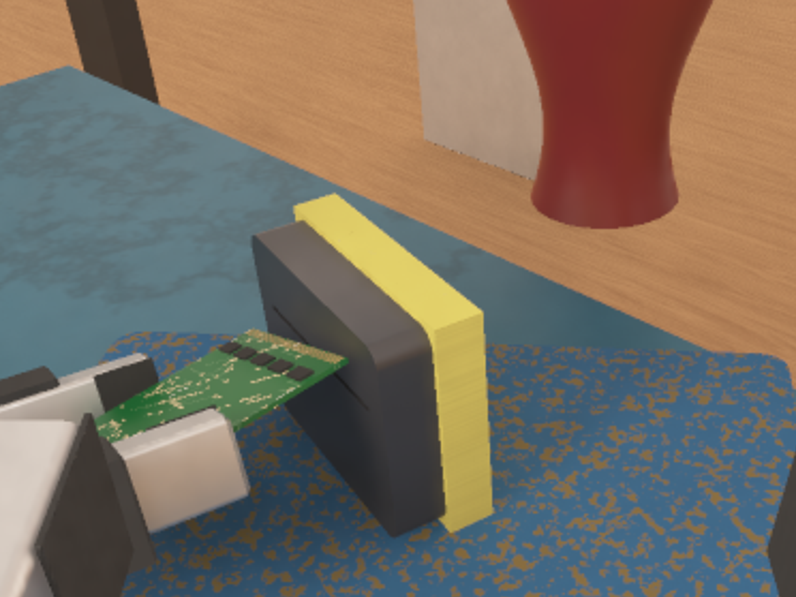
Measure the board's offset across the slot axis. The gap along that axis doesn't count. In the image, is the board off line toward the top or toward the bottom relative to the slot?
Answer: Toward the top
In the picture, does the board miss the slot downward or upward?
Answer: It misses upward in the picture.
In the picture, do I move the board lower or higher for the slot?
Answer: Move it lower in the picture.
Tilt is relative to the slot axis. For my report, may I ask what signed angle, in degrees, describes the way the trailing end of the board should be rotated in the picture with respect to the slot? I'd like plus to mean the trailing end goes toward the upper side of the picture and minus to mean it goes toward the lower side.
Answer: +10.6°
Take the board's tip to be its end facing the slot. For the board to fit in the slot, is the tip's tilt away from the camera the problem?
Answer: Yes
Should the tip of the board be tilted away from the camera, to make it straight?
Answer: No
